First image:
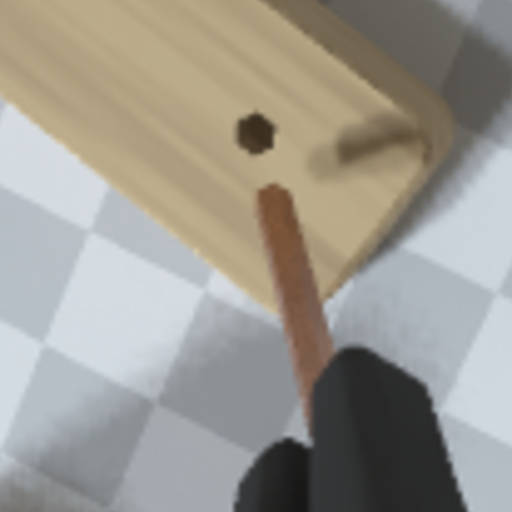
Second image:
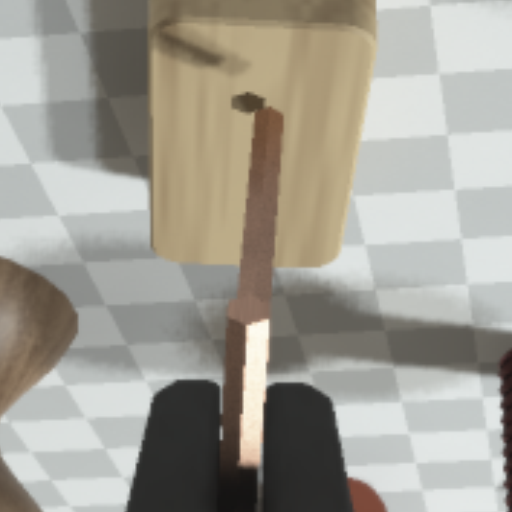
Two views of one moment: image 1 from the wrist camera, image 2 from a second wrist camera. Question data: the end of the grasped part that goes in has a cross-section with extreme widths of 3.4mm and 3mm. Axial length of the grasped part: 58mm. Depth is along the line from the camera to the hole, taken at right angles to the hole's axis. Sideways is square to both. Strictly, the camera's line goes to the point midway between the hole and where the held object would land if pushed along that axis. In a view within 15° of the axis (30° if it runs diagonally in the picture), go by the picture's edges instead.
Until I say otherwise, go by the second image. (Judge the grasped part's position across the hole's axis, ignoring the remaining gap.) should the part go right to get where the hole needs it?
no

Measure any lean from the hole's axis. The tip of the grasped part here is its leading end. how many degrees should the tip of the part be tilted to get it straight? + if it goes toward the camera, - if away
+24°

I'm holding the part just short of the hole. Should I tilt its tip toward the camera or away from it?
Toward the camera.

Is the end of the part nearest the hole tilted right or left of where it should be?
right

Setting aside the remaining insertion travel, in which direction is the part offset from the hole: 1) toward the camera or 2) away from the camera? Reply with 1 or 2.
1
